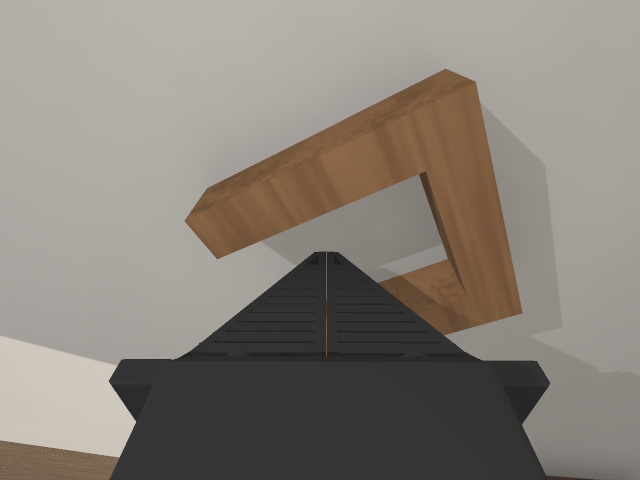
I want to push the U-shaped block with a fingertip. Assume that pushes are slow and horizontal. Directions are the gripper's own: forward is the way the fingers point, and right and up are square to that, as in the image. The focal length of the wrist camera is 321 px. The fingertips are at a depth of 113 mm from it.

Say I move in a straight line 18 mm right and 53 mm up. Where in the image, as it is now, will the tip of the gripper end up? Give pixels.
[395, 104]

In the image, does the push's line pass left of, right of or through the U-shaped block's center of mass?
Left of it

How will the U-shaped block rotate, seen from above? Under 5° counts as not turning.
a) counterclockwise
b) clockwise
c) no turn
b
